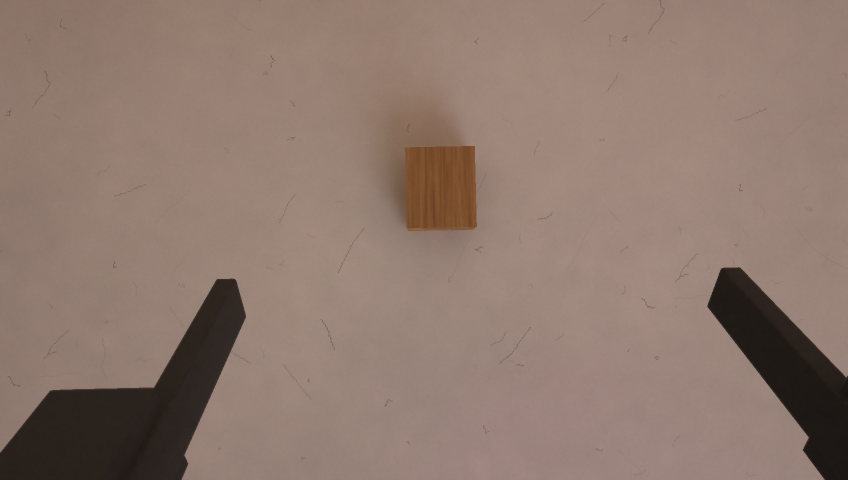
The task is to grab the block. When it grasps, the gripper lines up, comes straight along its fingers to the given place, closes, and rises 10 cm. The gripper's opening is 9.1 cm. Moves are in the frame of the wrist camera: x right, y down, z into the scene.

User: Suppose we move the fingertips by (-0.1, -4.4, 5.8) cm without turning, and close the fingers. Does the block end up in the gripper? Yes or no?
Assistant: No

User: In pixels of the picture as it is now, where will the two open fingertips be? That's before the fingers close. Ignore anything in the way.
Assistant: (307, 135) and (598, 128)
